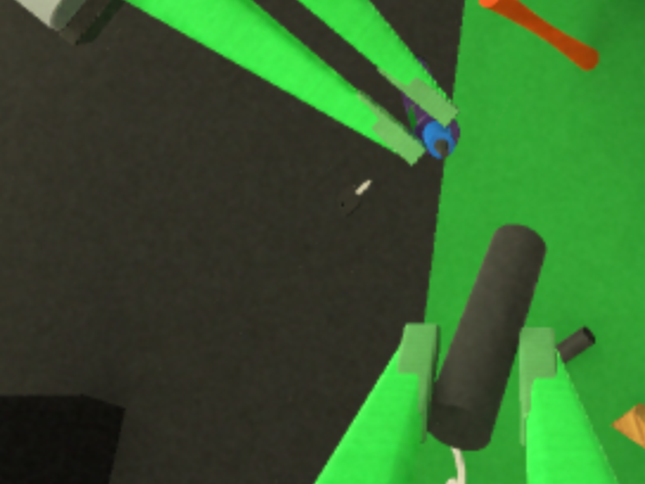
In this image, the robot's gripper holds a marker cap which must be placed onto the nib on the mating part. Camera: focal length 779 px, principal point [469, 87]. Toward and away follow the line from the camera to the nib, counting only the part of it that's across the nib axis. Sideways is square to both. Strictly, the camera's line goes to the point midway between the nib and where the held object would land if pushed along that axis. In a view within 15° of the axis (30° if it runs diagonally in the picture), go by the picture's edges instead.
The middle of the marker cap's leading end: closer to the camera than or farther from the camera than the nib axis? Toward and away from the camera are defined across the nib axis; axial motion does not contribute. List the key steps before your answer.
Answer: Leading end at [519, 244], nib at [444, 153]
Gap along the axis ≈ 61.2 mm
Pushed straight on, it lands at [478, 164]
Its miss has a component of 24.6 px farther from the camera
Scale that way ≈ 2.94 px/mm
Offset = 24.6 / 2.94 = 8.4 mm
Answer: Farther

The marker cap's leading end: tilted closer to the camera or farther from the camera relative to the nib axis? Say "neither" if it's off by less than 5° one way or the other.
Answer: Closer

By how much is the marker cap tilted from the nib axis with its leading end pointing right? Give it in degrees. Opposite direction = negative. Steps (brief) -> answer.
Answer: Leading end at [519, 244]
50 mm back along its center line: [459, 418]
If it were straight, that would be at [577, 358]
The difference has a component of 134.5 px left
At about 5.28 px/mm, that's 134.5 / 5.28 = 25.5 mm
Its rear end leans asin(25.5 / 50) = 31° that way, so its leading end points right
Answer: 31

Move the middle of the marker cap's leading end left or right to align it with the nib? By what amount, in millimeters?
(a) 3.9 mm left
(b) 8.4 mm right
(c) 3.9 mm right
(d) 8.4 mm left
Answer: d

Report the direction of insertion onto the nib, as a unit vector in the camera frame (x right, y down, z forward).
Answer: [-0.15, -0.23, 0.96]

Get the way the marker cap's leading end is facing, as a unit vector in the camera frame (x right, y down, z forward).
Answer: [0.28, -0.52, 0.81]
